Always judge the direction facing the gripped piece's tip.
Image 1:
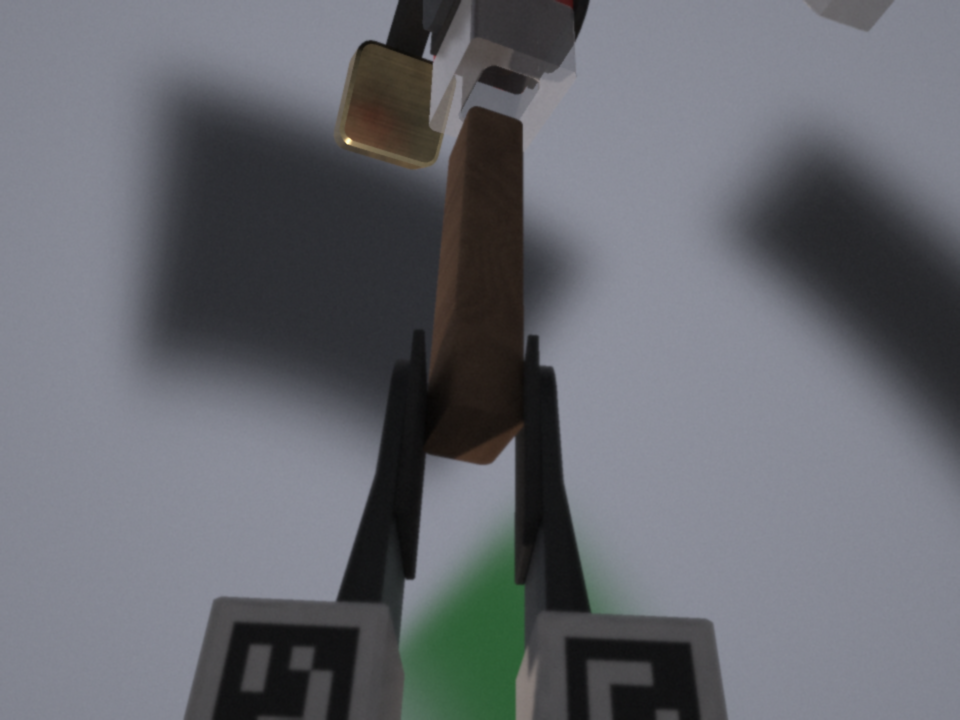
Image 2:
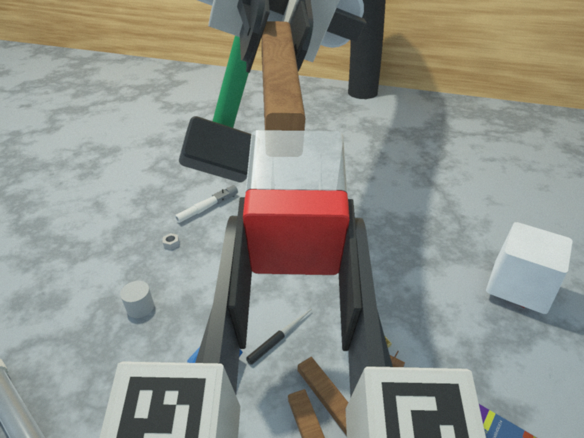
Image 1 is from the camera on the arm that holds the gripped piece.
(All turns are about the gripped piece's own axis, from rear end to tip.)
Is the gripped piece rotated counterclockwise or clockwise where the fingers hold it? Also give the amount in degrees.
18° counterclockwise
